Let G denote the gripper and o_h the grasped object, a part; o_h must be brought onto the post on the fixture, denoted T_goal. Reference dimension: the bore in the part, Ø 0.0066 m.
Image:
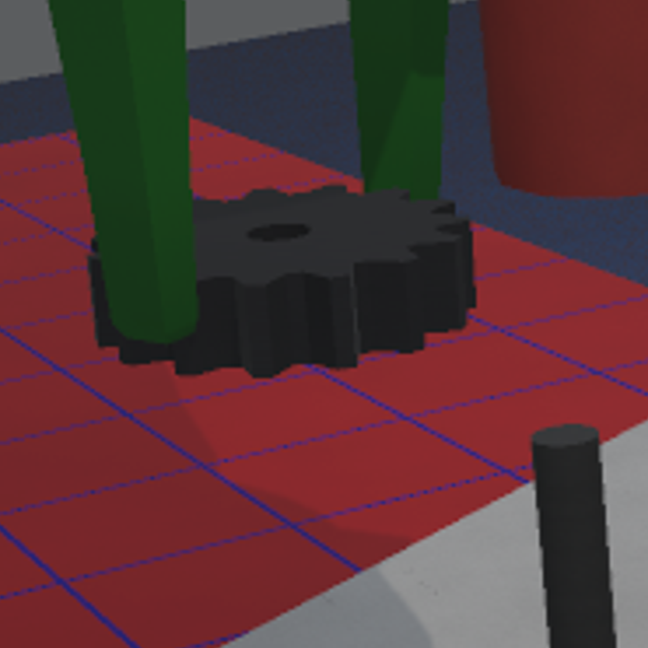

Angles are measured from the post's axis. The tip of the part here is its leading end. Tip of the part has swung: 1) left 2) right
1

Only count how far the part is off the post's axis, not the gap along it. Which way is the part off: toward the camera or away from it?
Away from the camera, 37 mm.

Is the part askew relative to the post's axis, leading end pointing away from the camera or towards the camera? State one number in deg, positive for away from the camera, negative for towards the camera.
+1

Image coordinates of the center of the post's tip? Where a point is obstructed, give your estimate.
(564, 435)

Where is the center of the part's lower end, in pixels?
(286, 319)

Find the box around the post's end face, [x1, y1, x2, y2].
[530, 424, 599, 446]

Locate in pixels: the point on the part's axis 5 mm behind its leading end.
(281, 271)

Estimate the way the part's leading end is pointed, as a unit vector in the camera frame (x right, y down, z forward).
[0.07, 0.95, 0.32]

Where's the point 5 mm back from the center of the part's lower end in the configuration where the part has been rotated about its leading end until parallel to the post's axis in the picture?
(280, 271)

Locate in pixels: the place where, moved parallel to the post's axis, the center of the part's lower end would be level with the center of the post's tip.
(289, 350)
